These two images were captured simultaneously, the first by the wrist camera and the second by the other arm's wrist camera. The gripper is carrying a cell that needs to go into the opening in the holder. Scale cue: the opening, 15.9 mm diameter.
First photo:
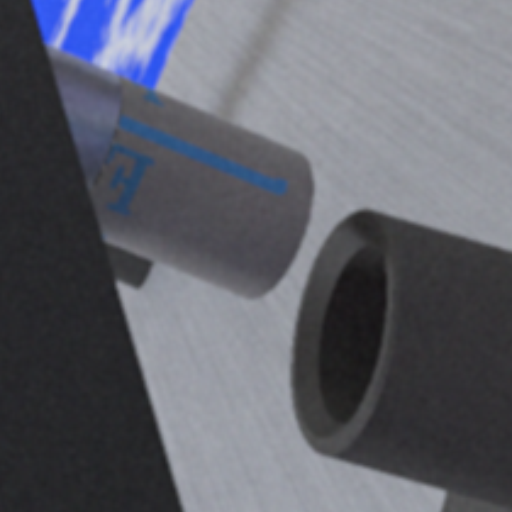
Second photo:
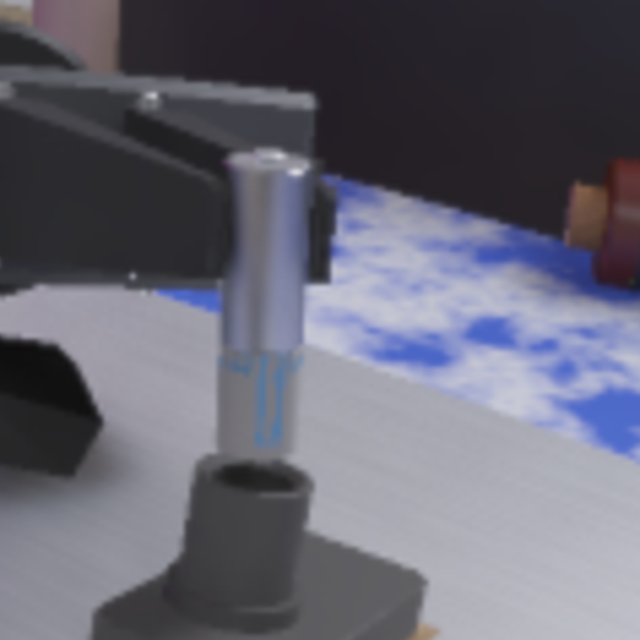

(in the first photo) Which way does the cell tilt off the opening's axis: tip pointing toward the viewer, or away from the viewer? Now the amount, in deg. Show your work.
Tip at (275, 225)
10 mm back along its center line: (177, 184)
If it were straight, that would be at (171, 195)
The difference has a component of 2.5 px toward the viewer
At about 2.92 px/mm, that's 2.5 / 2.92 = 0.9 mm
Its tail end leans asin(0.9 / 10) = 5° that way, so its tip points away from the viewer
Answer: Away, 5°

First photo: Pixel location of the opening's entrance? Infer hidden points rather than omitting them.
(338, 327)

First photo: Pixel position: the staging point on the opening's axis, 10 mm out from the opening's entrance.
(233, 296)

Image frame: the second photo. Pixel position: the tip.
(256, 446)

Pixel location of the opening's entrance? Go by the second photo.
(254, 472)

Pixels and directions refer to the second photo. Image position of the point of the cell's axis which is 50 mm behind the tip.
(268, 160)

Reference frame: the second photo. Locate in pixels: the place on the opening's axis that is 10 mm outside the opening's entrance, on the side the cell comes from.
(263, 419)

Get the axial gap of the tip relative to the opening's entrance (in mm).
7.2 mm

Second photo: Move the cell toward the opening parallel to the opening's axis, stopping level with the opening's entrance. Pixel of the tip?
(249, 485)

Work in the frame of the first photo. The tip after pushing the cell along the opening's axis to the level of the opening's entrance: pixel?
(349, 247)
